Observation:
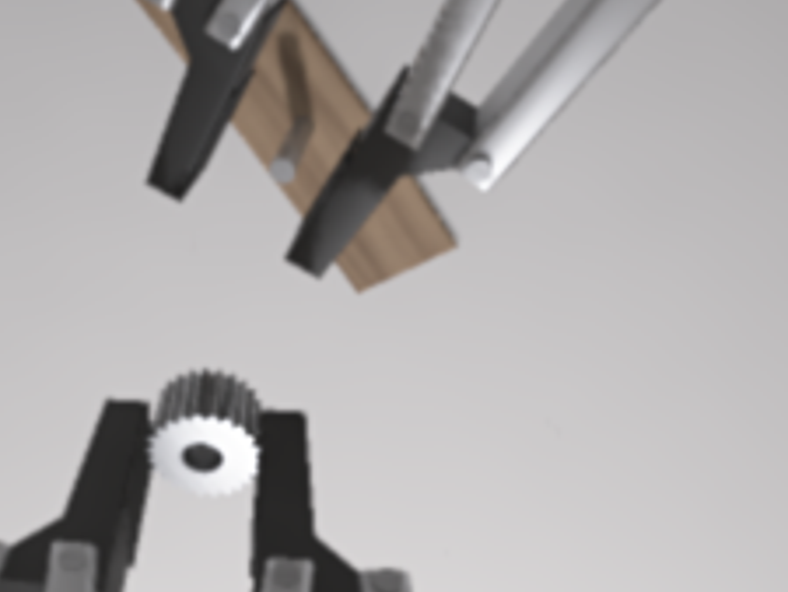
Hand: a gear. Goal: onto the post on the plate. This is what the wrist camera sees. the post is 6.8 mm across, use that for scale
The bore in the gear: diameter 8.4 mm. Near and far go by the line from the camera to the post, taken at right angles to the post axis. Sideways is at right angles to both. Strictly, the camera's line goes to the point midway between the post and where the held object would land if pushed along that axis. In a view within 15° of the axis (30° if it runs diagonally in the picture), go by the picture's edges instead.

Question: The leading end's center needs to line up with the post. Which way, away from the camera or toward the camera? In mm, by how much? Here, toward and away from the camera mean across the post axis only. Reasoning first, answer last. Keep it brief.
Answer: Leading end at (210,408), post at (282,171)
Gap along the axis ≈ 78.4 mm
Pushed straight on, it lands at (285,220)
Its miss has a component of 43.6 px away from the camera
Scale that way ≈ 3.32 px/mm
Offset = 43.6 / 3.32 = 13.1 mm
Answer: 13.1 mm toward

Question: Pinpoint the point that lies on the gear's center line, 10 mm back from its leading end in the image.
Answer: (204,444)

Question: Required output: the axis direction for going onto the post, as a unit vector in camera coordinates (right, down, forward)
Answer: [0.19, -0.64, 0.74]

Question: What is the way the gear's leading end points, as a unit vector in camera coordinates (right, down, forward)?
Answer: [0.04, -0.67, 0.74]

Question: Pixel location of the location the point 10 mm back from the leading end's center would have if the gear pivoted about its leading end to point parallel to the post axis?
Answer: (196,443)
